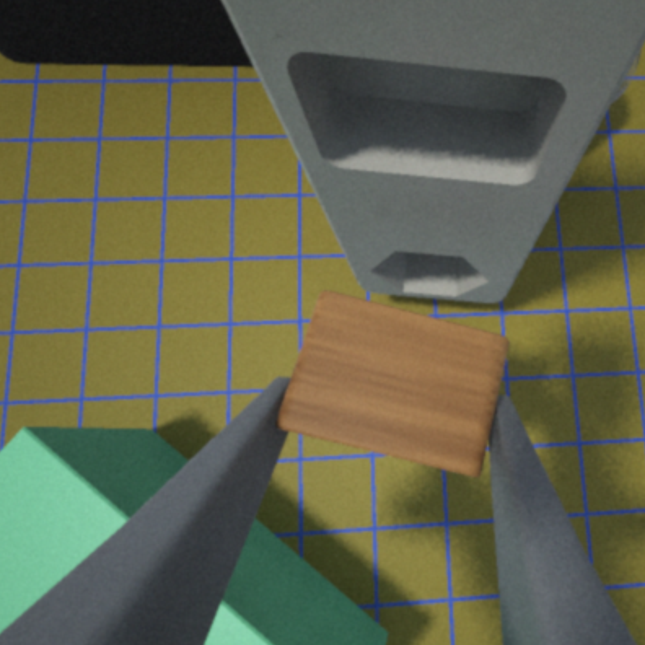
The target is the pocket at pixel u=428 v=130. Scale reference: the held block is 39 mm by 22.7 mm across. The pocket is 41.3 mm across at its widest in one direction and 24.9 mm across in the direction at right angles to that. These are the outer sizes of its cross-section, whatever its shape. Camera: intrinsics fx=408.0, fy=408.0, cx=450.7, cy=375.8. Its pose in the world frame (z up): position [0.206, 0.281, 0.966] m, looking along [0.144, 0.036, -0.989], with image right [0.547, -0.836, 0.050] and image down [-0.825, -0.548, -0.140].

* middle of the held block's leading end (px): (416, 330)
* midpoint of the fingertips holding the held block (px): (395, 399)
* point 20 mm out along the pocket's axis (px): (419, 241)
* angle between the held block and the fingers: 43°
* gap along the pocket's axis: 28.4 mm
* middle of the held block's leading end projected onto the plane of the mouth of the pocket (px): (426, 210)
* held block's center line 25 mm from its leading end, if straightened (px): (406, 444)

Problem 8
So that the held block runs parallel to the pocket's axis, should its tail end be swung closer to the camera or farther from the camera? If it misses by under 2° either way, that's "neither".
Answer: farther

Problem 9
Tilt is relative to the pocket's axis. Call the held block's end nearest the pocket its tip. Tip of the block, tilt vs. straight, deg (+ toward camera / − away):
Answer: -4°

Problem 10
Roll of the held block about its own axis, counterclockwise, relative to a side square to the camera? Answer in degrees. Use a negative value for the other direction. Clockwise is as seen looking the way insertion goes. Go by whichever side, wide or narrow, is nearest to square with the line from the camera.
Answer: +5

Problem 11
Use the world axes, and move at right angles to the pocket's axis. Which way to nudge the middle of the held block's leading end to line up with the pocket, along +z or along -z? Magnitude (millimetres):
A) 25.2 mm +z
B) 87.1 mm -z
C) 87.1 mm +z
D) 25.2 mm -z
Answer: A

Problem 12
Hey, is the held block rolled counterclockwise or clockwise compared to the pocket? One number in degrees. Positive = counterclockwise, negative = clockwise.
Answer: -1

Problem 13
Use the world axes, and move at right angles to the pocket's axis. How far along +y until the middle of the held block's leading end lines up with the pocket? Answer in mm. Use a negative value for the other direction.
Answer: -0.6

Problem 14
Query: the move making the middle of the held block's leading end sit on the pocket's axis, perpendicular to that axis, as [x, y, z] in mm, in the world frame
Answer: [0.4, -0.6, 25.2]

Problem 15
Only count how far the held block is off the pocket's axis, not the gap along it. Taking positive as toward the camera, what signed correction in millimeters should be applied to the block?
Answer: +25.2 mm

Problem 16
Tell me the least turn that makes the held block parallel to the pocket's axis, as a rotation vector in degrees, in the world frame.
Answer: [2, -4, 10]

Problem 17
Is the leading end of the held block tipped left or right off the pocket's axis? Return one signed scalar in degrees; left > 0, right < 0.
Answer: -10

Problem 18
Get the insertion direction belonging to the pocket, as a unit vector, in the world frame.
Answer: [0.87, 0.49, 0.00]
